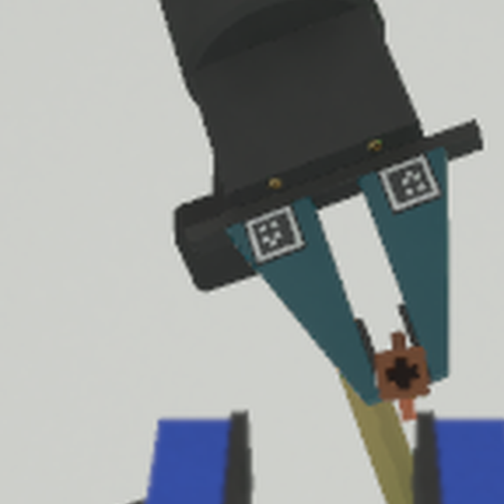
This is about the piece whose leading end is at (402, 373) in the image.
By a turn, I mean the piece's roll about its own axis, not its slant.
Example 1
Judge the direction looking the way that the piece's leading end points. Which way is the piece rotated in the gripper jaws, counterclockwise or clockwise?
Counterclockwise

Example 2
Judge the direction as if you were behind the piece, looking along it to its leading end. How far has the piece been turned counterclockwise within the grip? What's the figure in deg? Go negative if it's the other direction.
13

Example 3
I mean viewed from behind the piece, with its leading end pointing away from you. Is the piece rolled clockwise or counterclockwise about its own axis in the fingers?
Counterclockwise
